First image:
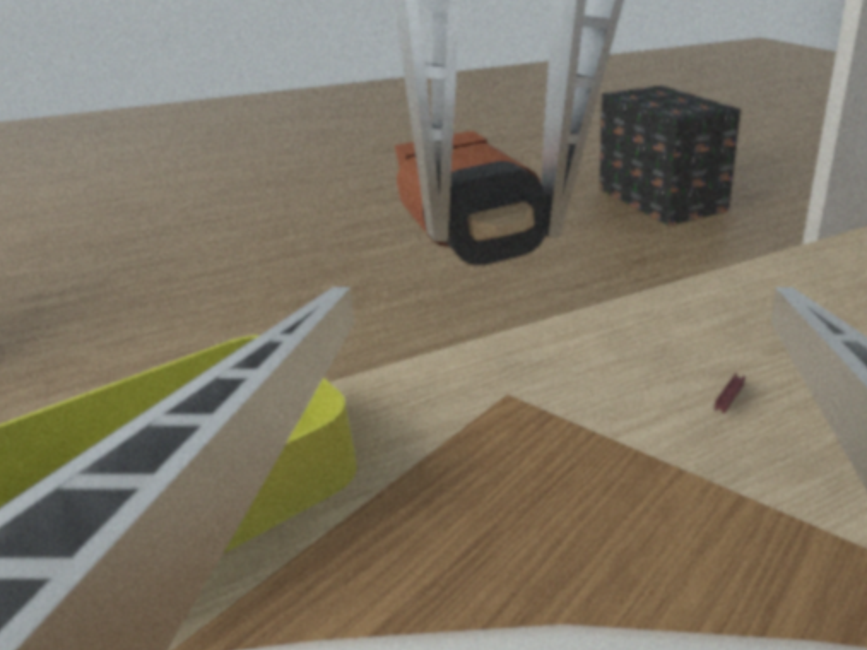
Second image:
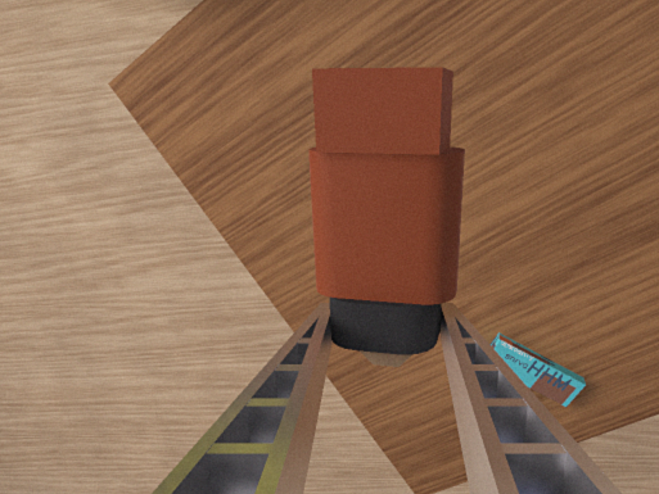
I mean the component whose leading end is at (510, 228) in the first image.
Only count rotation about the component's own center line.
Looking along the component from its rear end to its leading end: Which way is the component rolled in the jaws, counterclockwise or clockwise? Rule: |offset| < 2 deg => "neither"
clockwise

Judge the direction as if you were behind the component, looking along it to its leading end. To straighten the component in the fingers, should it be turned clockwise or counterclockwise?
counterclockwise

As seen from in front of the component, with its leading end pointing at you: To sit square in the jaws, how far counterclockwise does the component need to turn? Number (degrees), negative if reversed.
-12.2
